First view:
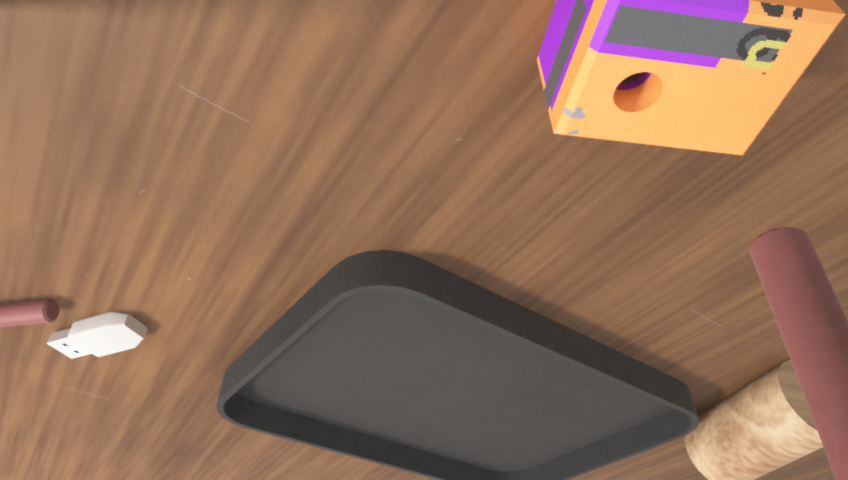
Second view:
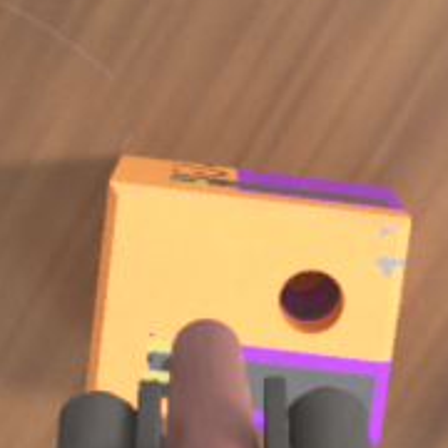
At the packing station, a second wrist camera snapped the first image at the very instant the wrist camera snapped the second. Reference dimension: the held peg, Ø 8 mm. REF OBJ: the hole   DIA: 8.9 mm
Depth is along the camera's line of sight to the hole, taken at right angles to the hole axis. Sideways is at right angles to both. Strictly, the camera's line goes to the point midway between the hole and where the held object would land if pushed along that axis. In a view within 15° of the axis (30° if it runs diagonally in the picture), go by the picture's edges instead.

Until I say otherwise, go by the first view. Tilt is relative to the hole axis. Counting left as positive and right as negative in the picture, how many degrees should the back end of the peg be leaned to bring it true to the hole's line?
-3°
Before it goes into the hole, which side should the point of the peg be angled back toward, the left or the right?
It should be angled back toward the left.
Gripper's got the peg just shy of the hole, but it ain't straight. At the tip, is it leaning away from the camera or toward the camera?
Toward
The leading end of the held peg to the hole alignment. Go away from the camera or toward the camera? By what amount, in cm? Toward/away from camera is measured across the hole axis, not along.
0.98 cm toward
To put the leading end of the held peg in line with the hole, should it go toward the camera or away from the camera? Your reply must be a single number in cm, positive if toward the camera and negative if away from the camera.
0.98
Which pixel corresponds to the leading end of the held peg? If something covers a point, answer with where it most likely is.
(776, 240)
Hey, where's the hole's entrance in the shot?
(638, 92)
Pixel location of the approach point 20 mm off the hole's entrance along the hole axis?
(667, 166)
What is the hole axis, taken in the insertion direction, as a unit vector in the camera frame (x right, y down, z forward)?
[0.00, -0.76, 0.66]
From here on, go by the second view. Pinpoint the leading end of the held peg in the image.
(206, 352)
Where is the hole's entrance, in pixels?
(311, 301)
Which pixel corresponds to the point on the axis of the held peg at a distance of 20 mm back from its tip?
(208, 392)
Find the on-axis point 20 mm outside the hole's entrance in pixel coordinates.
(320, 340)
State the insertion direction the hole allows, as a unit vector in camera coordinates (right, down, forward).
[0.02, -0.16, 0.99]
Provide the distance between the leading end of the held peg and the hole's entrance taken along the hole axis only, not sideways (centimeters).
3.36
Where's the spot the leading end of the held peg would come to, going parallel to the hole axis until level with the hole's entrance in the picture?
(209, 285)
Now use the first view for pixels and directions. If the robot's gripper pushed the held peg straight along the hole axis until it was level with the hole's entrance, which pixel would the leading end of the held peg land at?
(707, 103)
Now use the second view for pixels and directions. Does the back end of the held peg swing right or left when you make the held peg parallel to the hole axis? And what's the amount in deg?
1° left
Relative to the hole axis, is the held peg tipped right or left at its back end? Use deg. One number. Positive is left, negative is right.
-1
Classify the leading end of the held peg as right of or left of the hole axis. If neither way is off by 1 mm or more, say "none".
Left
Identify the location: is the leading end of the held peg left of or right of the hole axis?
Left
